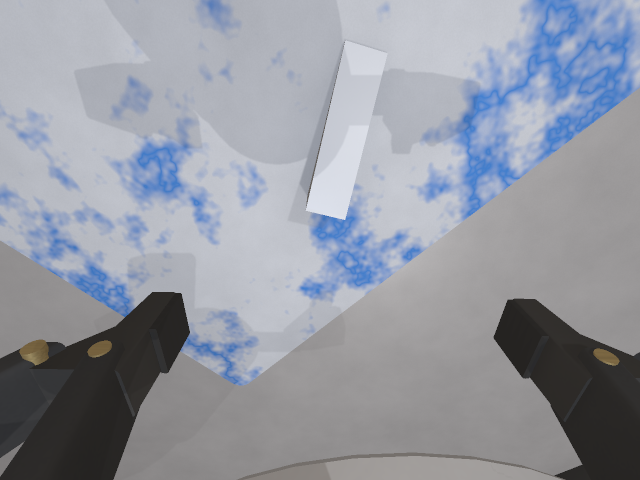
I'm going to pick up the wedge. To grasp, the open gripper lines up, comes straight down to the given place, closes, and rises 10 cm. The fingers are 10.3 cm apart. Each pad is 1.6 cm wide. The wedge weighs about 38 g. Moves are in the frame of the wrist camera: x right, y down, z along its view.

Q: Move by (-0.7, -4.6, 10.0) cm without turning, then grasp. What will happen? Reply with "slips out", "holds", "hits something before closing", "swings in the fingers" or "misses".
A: holds
